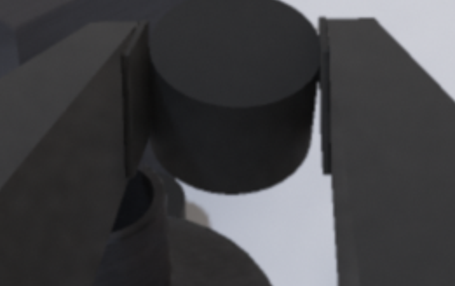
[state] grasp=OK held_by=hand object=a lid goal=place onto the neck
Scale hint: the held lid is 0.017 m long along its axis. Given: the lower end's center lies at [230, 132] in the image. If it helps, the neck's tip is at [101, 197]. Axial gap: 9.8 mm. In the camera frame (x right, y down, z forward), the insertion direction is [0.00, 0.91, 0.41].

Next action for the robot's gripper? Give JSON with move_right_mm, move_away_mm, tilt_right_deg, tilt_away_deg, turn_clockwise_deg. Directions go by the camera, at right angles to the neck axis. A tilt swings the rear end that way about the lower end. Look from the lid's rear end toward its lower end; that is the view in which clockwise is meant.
{"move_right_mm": -19.7, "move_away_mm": 0.1, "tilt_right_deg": -3, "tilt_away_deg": 9, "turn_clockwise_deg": 0}
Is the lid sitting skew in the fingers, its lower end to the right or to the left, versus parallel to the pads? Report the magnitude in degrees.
5° left
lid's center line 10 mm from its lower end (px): [234, 82]
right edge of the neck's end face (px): [165, 190]
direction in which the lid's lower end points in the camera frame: [-0.08, 0.84, 0.53]
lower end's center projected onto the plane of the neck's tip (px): [232, 184]
